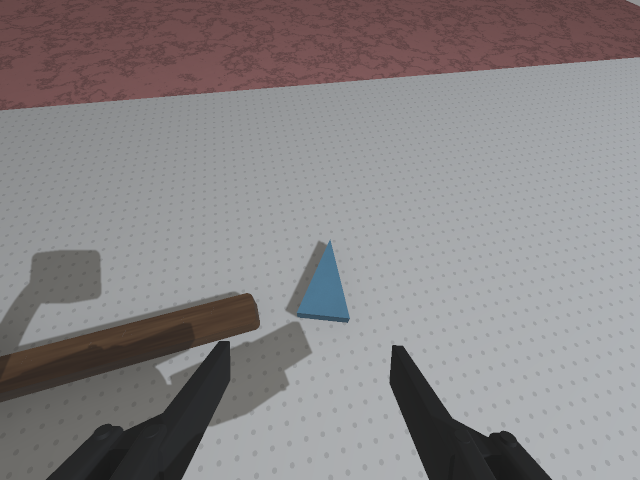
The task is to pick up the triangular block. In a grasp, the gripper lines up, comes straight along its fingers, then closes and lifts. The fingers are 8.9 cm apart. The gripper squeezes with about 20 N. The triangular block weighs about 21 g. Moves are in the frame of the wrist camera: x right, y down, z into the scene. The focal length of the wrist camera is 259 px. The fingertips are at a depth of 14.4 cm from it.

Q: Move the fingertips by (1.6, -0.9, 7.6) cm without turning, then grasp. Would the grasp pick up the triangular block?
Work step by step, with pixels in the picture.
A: Open fingertips: (280, 308) and (385, 311)
Their height above the table: 1.2 cm
Way in: clear.
The fingers overlap it by 0.7 cm from their tips.
Width at the pads: 4.3 cm
Once gripped, the pads press on it head-on.
Weight: about 21 g
Center of mass: (325, 289)
The pads can hold that.
Answer: Yes.

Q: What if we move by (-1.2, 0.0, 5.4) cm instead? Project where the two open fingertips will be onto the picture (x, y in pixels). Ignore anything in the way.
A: (239, 327) and (355, 330)

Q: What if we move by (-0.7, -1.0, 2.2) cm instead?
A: (231, 329) and (370, 333)

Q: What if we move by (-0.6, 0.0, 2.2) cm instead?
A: (233, 344) and (372, 347)

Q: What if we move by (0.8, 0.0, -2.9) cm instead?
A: (225, 392) and (427, 396)
